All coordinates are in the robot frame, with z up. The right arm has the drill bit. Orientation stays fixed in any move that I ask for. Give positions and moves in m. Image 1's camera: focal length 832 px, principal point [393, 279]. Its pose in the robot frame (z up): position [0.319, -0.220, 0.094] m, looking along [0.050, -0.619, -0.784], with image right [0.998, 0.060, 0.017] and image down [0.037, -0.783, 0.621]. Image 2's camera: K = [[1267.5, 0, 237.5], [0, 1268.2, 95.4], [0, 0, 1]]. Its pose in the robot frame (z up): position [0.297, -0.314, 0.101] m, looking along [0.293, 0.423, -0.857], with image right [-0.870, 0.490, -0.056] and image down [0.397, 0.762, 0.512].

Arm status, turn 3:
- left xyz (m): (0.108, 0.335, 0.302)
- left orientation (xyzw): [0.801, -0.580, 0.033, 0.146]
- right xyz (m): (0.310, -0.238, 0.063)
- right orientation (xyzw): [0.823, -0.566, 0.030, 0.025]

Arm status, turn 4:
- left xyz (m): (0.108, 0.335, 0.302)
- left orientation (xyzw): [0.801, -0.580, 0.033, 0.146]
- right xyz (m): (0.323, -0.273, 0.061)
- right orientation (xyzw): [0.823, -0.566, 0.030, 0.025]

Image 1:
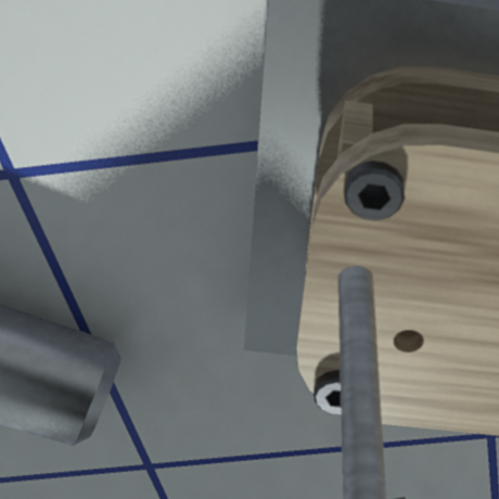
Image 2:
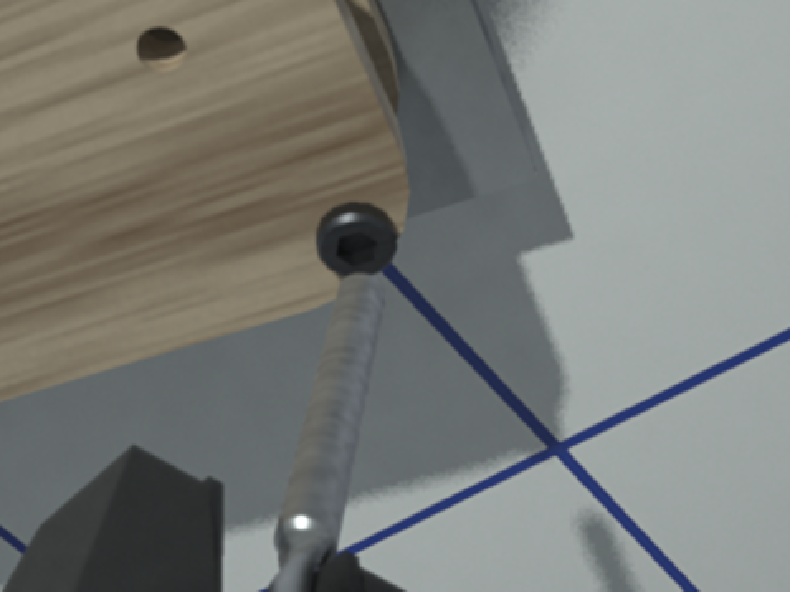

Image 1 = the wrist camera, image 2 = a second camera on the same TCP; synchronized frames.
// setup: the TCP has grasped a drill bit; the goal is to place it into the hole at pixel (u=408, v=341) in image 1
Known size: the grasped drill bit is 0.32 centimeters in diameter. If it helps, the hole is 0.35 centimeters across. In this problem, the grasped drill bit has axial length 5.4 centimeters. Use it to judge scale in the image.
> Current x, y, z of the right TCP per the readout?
(0.323, -0.273, 0.061)
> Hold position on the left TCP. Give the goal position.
(0.108, 0.335, 0.302)
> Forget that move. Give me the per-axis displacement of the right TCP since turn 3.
(0.013, -0.035, -0.002)
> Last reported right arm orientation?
[0.823, -0.566, 0.030, 0.025]
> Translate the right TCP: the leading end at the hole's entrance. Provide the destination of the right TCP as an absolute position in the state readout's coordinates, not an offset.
(0.329, -0.290, 0.051)
